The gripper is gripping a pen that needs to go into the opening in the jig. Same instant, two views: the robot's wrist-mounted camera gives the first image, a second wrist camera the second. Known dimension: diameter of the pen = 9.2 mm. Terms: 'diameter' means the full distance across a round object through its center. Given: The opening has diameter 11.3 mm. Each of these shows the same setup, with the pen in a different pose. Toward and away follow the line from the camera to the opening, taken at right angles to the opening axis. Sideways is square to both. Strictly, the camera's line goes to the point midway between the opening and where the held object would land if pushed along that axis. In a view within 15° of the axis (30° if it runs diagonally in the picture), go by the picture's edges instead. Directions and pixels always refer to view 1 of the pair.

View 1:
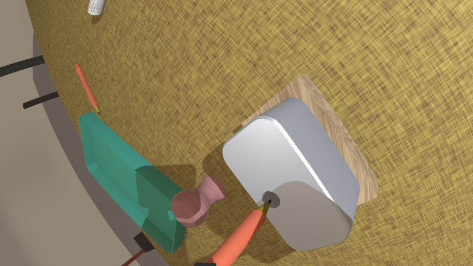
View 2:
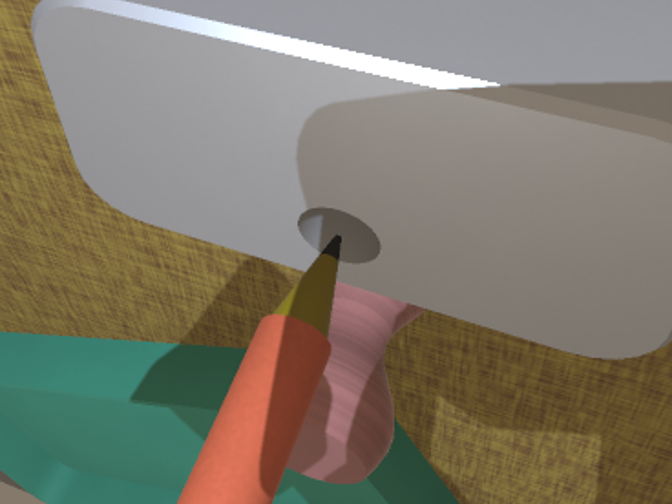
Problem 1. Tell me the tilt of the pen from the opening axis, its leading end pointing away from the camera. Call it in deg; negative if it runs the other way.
0

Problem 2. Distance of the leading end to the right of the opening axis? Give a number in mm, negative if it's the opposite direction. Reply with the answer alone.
0.0

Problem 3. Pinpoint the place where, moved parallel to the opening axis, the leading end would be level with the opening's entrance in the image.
x=270, y=199

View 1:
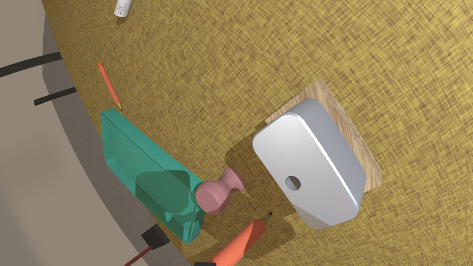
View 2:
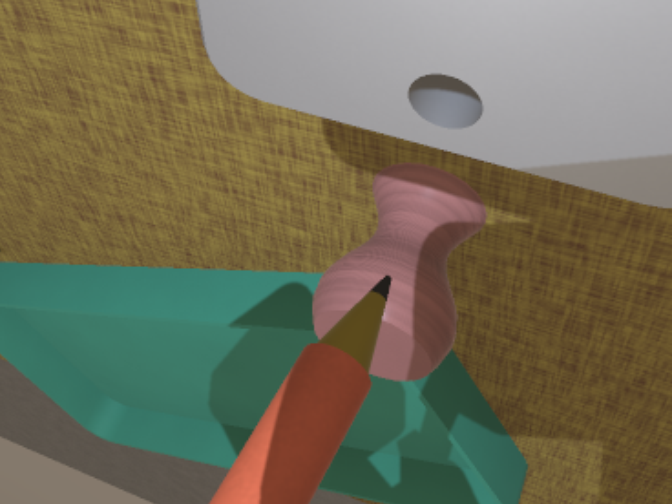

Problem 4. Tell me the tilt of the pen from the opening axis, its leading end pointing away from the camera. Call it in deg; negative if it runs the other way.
8

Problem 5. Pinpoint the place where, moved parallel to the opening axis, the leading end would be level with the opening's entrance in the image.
x=292, y=186

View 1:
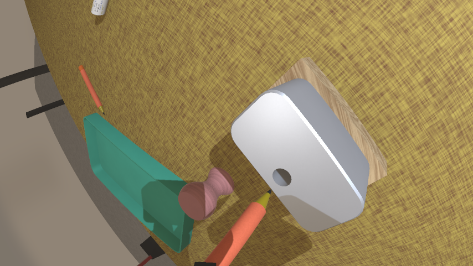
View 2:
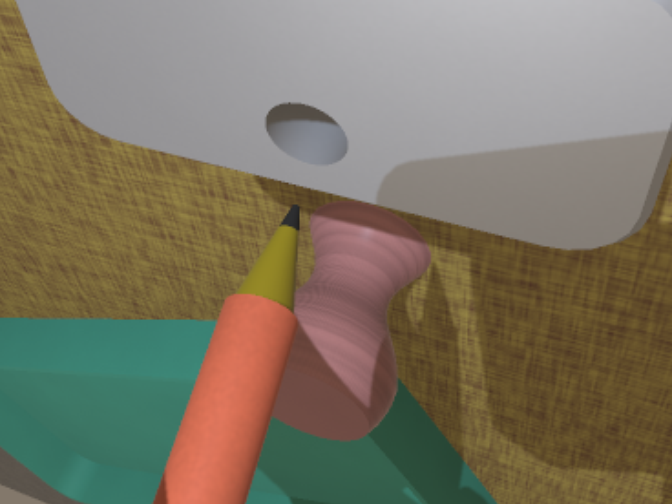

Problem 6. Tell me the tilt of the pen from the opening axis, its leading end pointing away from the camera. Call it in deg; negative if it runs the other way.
-6

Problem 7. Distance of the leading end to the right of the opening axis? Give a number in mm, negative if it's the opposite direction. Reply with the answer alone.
-0.5

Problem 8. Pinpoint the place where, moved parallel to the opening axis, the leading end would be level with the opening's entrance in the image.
x=276, y=182

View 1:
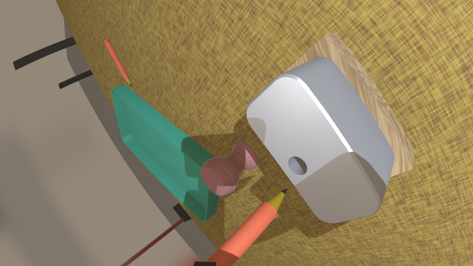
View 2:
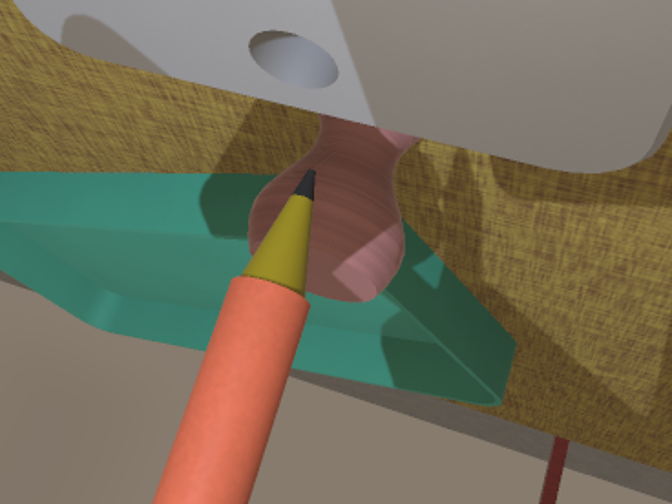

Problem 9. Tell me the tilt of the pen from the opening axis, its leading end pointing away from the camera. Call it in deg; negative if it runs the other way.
-3

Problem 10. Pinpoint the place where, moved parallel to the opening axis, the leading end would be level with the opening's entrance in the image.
x=296, y=177

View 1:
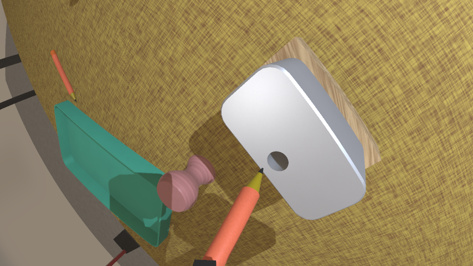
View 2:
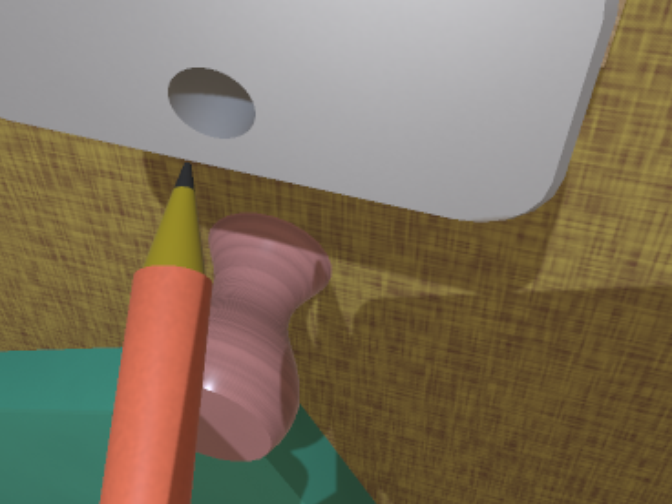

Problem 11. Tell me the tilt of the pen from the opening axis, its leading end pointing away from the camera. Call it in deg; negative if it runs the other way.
-18

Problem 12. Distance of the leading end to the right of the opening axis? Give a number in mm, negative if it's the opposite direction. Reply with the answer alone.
-4.4

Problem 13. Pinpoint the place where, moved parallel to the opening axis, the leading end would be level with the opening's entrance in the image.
x=265, y=164
